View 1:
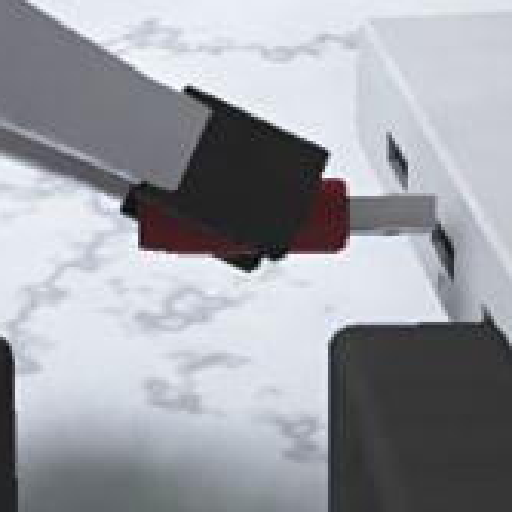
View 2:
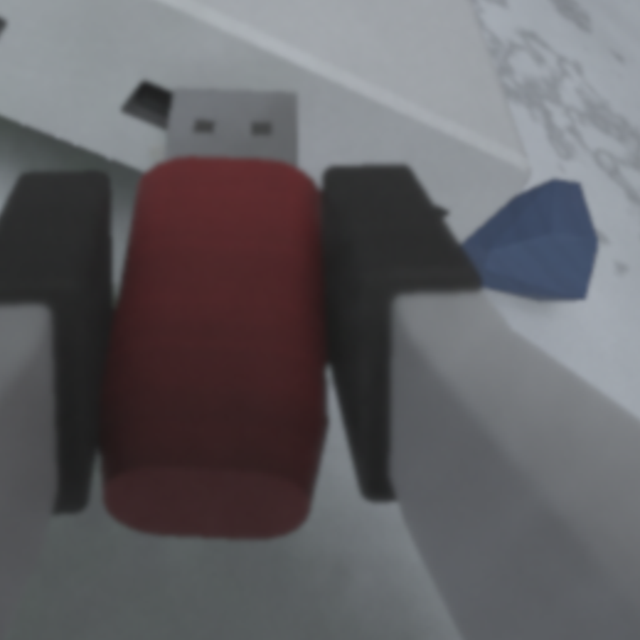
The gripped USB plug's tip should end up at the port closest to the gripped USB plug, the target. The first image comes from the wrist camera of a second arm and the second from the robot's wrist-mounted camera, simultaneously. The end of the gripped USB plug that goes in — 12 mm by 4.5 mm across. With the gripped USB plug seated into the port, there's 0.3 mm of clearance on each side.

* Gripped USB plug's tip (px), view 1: (430, 215)
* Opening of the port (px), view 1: (442, 244)
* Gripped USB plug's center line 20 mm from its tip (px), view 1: (284, 216)
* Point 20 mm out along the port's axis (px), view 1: (300, 254)
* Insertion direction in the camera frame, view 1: [0.99, -0.04, 0.14]
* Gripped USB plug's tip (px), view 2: (235, 106)
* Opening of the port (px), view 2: (184, 118)
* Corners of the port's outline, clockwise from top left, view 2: (142, 78), (250, 124), (224, 155), (117, 111)
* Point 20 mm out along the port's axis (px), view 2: (184, 282)
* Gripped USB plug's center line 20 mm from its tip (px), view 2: (223, 266)
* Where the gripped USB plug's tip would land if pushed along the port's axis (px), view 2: (234, 89)
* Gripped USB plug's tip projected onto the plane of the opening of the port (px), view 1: (448, 214)
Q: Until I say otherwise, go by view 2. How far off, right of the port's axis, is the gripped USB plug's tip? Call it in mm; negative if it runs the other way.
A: 5.1
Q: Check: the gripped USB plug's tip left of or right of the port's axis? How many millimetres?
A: 5.1 mm right
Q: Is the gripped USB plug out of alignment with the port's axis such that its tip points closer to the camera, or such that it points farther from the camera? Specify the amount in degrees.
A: 3 degrees farther
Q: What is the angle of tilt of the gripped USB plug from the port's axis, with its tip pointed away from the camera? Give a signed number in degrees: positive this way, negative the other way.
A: 3
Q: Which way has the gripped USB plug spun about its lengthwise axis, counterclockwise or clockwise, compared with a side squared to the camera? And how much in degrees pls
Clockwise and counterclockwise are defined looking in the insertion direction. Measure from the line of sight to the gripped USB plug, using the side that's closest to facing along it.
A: 3 degrees counterclockwise
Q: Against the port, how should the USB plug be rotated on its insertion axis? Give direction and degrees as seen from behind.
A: Clockwise 32°
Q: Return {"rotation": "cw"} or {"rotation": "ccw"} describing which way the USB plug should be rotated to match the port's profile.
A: {"rotation": "cw"}
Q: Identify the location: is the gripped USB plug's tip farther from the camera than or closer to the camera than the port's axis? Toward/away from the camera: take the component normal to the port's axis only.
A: Closer
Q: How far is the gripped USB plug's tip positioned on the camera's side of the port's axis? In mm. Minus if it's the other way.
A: 3.8
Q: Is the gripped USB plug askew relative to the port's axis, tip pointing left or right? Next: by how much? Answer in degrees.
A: 5 degrees right
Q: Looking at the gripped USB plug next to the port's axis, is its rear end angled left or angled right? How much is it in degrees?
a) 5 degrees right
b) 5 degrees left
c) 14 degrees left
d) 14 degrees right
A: b
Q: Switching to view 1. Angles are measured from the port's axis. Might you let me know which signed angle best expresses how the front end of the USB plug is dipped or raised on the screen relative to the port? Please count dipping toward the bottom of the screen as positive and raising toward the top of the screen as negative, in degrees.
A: +3°
